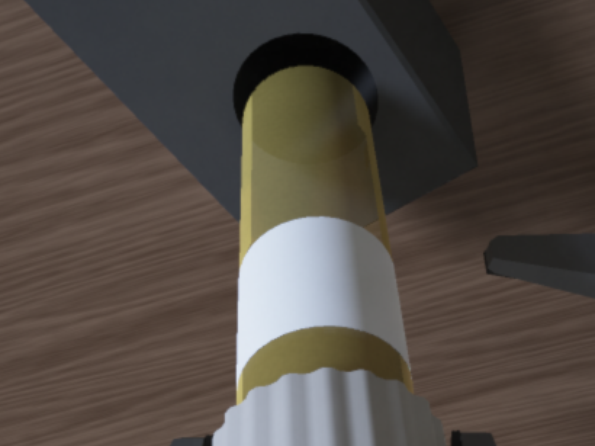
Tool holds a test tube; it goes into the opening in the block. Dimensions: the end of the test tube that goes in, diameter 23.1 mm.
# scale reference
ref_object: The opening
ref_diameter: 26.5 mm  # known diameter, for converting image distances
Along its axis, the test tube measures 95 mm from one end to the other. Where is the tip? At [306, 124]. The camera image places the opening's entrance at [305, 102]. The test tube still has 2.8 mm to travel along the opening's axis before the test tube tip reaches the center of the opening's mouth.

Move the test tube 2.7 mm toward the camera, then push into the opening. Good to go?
No. Swing the test tube's back end 3° left and 5° away from the camera, pivoting on its tip. Then make that move, and slide it straight in.

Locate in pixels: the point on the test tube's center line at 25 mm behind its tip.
[311, 200]

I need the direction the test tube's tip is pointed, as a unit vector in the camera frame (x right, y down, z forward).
[-0.09, -0.72, 0.68]

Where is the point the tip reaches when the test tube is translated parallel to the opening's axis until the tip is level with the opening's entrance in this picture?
[306, 115]
